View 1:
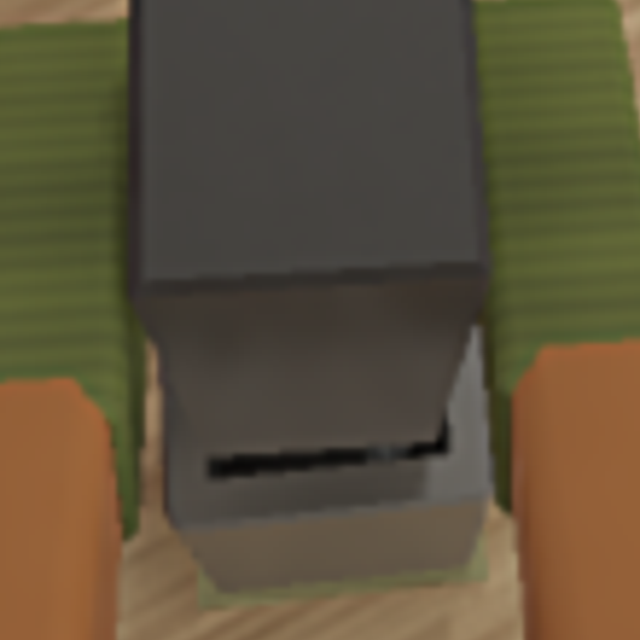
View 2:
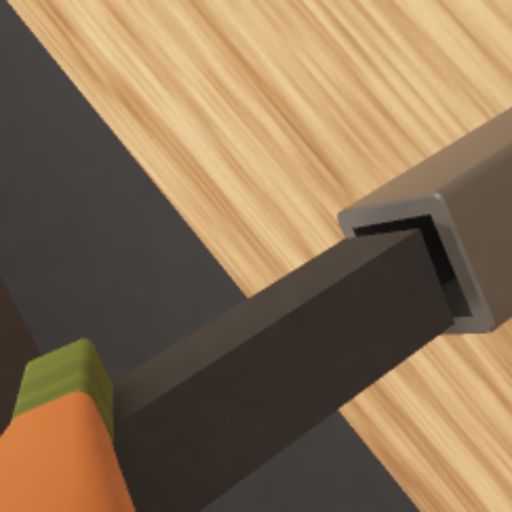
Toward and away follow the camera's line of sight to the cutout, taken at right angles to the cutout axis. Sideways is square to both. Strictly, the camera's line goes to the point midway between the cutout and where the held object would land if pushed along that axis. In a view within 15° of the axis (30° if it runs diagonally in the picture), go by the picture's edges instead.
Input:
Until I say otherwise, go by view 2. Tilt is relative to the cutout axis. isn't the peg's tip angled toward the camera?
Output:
no

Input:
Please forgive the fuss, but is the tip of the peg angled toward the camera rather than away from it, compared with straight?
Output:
No

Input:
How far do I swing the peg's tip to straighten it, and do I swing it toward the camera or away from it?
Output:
2°, toward the camera
